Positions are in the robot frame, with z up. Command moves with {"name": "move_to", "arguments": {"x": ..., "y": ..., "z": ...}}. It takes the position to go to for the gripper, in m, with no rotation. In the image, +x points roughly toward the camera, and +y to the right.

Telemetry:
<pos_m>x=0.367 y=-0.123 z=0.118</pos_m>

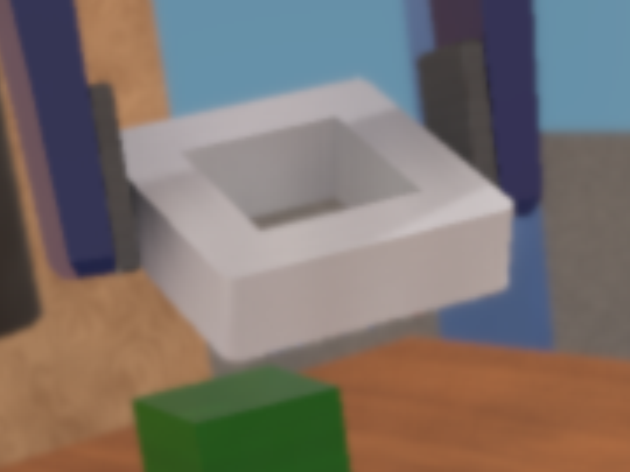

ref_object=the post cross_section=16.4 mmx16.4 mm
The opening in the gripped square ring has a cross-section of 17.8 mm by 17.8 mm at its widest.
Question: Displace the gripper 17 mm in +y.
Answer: {"name": "move_to", "arguments": {"x": 0.367, "y": -0.106, "z": 0.118}}
